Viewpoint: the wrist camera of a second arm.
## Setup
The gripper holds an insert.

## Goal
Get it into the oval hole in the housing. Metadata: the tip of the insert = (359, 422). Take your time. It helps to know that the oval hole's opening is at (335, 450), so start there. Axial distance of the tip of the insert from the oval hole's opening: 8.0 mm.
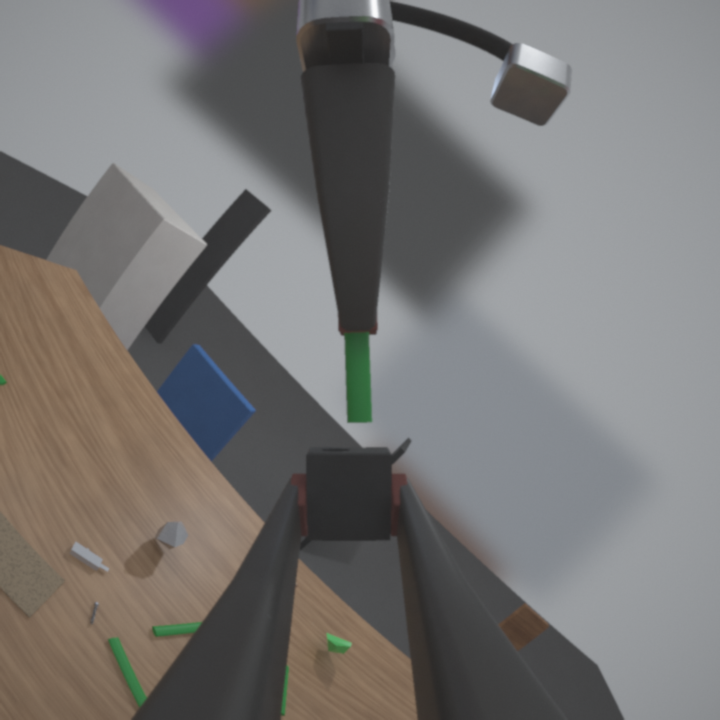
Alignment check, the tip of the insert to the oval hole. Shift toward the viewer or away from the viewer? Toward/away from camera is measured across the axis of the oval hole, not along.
toward
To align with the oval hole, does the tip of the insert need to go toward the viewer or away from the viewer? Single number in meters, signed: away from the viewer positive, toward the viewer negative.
-0.0243
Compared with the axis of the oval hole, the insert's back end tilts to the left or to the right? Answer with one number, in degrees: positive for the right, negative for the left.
-2
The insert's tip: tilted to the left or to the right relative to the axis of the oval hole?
right
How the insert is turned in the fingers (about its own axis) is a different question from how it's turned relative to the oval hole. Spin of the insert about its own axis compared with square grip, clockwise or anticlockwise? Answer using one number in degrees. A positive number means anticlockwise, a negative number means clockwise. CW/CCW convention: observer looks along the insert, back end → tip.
0
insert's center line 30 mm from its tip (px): (357, 354)
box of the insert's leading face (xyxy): [347, 421, 372, 423]
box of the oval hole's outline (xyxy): [320, 448, 350, 451]
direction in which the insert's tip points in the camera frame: [0.03, 1.00, -0.06]
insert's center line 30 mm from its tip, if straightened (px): (359, 354)
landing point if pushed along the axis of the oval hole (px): (359, 440)
